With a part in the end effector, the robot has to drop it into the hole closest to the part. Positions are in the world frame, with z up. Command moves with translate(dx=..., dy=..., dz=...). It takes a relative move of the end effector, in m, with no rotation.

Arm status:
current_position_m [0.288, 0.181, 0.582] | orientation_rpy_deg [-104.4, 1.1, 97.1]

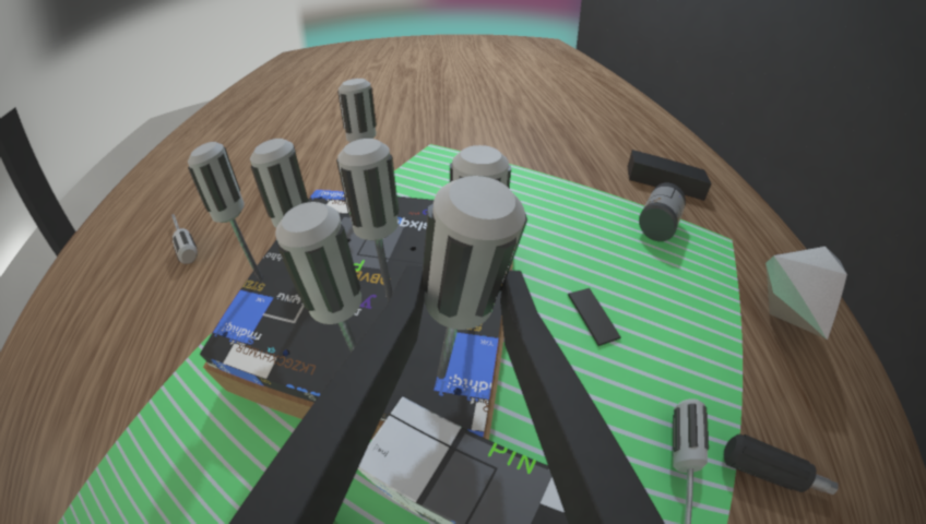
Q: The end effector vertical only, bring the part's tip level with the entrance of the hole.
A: translate(dx=0.000, dy=0.000, dz=-0.013)

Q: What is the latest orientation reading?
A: [-104.4, 1.1, 97.1]
